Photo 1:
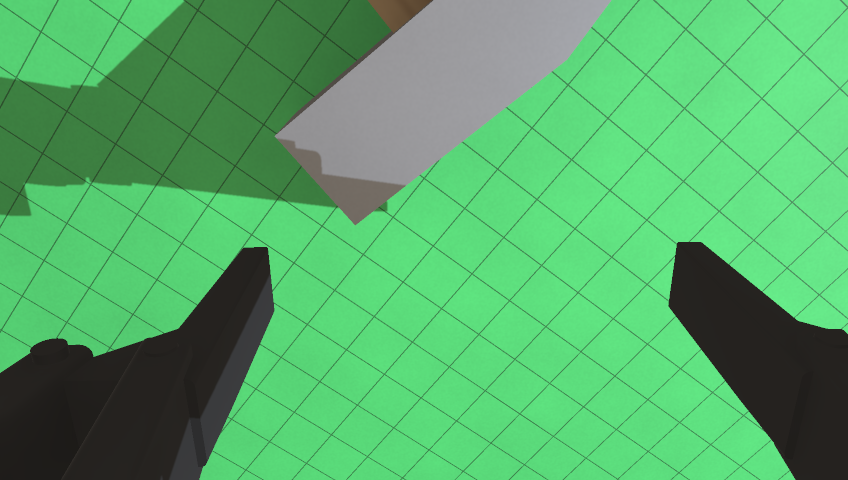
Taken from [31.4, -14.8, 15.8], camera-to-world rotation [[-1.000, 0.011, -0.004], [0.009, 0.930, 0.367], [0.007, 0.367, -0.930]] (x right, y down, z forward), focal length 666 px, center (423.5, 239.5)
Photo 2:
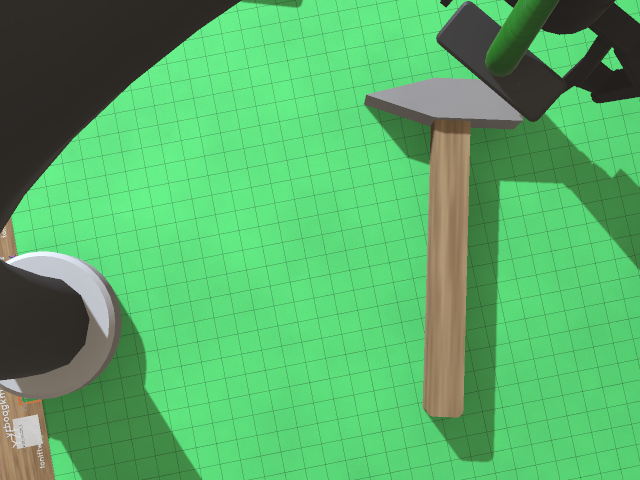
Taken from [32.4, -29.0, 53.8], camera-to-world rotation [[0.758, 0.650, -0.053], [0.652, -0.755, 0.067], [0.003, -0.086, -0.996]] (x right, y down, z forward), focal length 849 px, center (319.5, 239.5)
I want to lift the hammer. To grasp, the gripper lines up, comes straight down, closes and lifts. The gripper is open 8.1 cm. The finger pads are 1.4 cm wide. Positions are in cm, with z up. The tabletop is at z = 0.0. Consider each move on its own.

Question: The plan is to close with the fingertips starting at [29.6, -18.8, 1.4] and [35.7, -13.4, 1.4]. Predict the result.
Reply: It's held firmly, and lifts cleanly.

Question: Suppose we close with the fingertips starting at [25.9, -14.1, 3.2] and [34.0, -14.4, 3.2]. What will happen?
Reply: The fingers miss it, and close on air.

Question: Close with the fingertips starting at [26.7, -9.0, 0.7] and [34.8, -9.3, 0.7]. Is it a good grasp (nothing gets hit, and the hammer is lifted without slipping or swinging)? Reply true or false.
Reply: false

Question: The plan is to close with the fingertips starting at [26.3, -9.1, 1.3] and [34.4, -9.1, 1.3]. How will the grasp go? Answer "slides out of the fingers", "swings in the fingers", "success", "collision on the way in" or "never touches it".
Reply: never touches it

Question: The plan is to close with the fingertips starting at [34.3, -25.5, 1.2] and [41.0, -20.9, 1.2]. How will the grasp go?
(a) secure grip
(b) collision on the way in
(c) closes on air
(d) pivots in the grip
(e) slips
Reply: d
